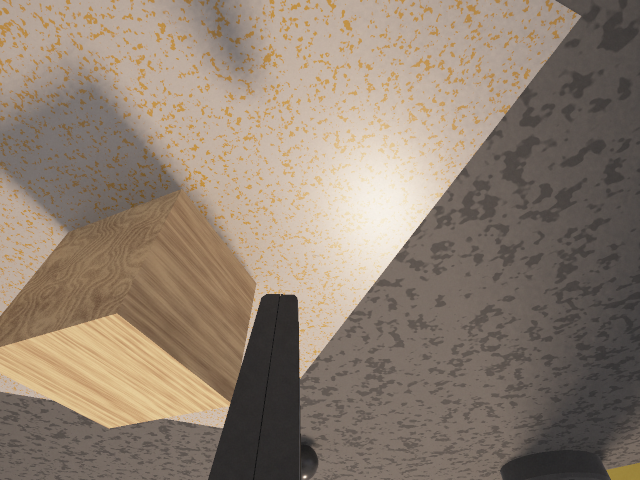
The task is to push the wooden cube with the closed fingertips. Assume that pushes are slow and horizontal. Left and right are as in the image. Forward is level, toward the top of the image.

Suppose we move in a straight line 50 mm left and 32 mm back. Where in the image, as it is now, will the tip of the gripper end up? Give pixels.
[141, 360]

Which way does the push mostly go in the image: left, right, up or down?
left

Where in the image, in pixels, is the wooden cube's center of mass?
[144, 311]

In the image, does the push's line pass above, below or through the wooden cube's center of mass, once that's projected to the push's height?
Through it

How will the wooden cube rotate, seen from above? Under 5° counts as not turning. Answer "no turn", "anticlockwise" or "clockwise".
no turn

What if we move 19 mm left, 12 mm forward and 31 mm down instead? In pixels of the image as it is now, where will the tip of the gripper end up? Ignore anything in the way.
[228, 199]

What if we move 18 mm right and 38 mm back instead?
[340, 371]

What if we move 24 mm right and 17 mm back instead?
[363, 335]

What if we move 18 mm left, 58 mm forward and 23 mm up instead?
[86, 151]

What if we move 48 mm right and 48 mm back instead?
[421, 385]

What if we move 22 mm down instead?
[287, 246]

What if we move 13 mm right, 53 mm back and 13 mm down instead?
[325, 359]
